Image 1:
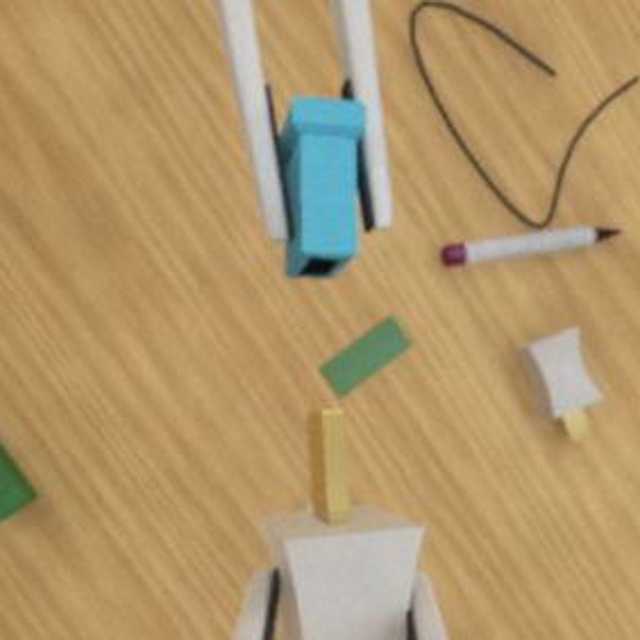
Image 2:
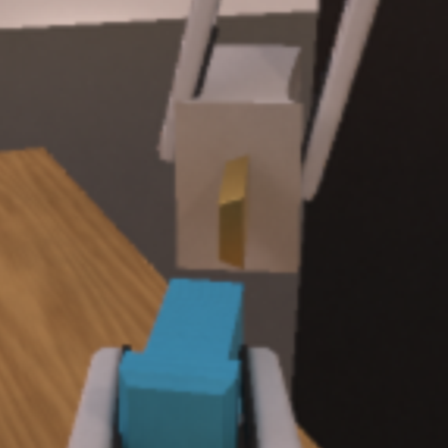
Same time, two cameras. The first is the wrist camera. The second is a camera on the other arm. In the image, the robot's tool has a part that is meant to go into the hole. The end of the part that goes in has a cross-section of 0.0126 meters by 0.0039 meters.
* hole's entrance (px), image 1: [318, 267]
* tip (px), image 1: [325, 411]
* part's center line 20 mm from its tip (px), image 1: [332, 530]
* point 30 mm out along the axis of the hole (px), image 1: [321, 439]
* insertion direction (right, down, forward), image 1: [-0.02, -1.00, 0.01]
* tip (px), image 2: [230, 233]
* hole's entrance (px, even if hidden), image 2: [207, 343]
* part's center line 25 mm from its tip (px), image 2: [239, 174]
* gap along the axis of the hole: 25.2 mm
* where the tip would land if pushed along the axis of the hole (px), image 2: [208, 315]
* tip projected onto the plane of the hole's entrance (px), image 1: [322, 261]
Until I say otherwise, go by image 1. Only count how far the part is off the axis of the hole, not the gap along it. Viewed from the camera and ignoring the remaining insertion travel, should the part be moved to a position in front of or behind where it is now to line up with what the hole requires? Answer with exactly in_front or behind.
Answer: behind
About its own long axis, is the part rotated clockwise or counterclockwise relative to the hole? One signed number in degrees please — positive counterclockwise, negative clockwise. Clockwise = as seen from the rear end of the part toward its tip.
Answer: -1
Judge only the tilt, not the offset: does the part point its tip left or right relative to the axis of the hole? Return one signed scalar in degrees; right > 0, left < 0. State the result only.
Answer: -3
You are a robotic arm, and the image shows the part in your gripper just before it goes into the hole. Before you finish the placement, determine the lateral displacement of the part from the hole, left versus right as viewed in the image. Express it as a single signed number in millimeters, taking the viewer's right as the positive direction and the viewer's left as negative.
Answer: +0.7 mm
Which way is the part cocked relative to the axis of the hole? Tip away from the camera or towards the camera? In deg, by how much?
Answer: 0°
